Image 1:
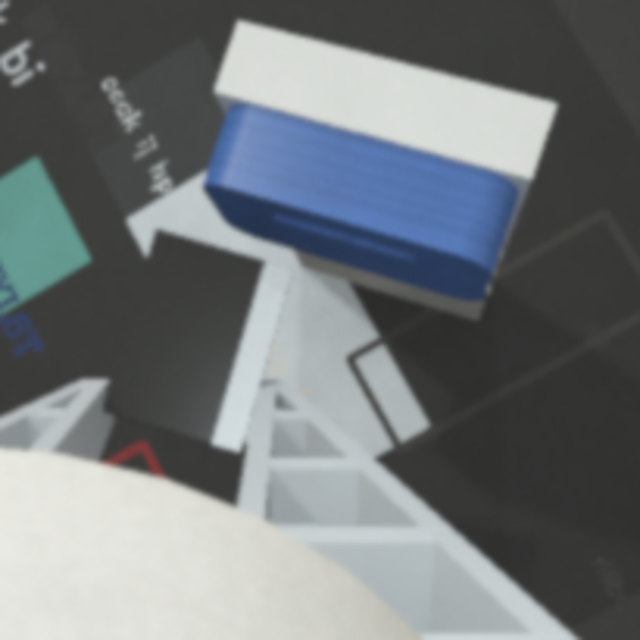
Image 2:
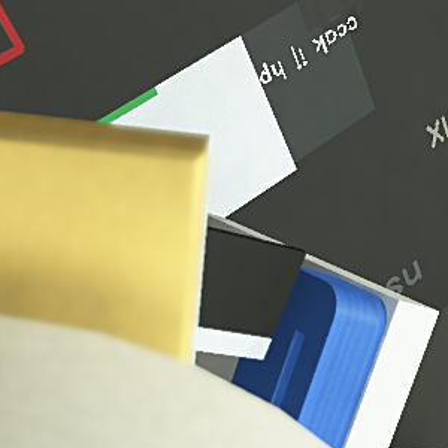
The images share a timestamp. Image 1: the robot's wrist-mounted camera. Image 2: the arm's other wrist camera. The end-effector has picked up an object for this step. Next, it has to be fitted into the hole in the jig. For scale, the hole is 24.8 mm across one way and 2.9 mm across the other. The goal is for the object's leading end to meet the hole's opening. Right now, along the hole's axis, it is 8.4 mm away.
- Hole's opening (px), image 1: [342, 236]
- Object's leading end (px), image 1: [225, 249]
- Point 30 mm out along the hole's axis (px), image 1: [285, 405]
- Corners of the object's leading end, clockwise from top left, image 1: [155, 227], [293, 268], [293, 271], [157, 231]
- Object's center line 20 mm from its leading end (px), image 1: [191, 363]
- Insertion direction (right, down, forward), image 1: [0.32, -0.95, 0.02]
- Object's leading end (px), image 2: [282, 305]
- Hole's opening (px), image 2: [280, 388]
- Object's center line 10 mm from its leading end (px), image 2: [240, 297]
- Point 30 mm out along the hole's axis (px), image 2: [155, 367]
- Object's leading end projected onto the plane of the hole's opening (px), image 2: [315, 313]
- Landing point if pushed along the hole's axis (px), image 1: [241, 202]
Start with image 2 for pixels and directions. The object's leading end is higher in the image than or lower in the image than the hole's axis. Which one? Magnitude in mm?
16.9 mm higher
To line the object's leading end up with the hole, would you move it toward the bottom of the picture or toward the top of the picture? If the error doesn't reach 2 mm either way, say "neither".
Down
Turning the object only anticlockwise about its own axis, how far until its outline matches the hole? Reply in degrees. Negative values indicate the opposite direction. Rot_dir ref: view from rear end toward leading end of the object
9
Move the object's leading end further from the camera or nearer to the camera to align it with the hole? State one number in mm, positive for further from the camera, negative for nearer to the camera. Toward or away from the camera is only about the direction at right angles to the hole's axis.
6.5
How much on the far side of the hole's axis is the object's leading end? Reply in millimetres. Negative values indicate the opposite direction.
-6.5
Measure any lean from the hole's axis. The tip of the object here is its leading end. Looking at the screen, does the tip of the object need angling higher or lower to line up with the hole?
Lower
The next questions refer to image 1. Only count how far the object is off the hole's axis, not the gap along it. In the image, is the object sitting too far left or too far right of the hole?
Left
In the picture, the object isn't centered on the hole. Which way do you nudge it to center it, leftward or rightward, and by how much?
Rightward, 18.0 mm
